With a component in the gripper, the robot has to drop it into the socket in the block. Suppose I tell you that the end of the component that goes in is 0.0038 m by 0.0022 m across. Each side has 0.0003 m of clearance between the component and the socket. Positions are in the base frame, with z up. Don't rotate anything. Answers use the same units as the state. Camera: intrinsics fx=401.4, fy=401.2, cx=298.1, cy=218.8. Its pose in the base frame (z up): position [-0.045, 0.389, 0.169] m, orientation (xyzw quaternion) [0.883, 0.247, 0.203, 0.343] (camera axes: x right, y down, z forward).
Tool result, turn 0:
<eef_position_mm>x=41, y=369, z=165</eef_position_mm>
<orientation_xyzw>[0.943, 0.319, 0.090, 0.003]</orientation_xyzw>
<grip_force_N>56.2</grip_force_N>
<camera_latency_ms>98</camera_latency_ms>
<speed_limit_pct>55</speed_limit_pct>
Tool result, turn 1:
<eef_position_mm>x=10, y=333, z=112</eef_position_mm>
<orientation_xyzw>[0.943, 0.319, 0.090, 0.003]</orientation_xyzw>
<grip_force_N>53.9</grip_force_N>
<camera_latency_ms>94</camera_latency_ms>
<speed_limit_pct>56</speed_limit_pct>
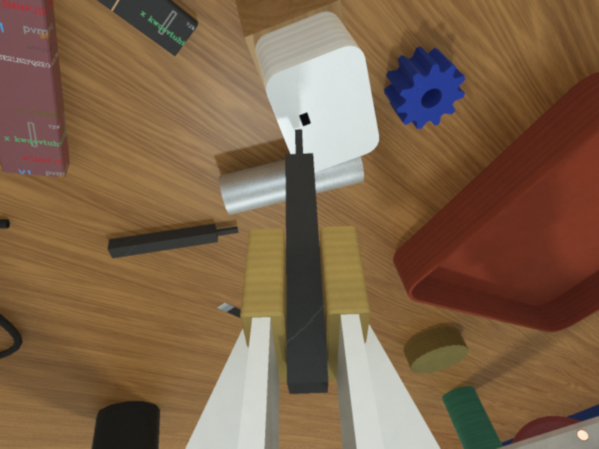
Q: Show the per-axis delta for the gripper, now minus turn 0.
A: x=-31, y=-36, z=-53
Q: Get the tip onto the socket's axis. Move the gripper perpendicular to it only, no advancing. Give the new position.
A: x=10, y=337, z=112
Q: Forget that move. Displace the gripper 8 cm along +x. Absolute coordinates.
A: x=90, y=333, z=112
